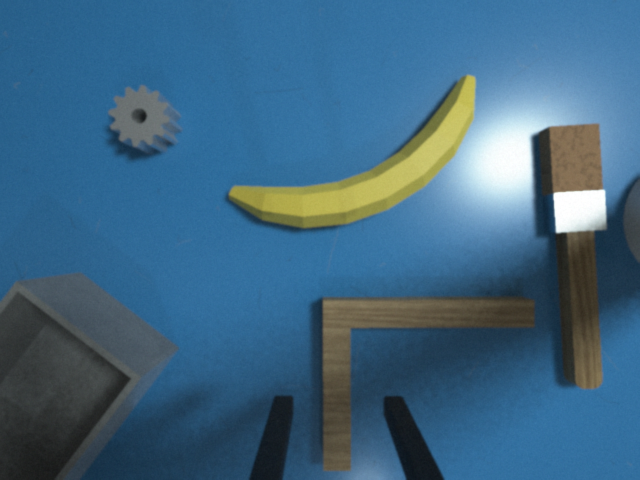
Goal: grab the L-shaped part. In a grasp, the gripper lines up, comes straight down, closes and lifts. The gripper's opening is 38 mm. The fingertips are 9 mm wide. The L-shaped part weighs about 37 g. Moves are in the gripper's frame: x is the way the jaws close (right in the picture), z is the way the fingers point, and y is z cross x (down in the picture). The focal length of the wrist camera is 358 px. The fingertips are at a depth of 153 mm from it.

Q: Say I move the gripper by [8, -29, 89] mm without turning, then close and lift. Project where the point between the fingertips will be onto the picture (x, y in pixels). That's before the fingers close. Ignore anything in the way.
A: [344, 301]

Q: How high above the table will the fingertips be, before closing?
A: 10 mm

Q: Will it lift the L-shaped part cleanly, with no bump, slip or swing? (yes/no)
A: no

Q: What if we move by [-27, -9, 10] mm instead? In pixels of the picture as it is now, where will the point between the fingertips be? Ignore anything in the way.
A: [278, 373]
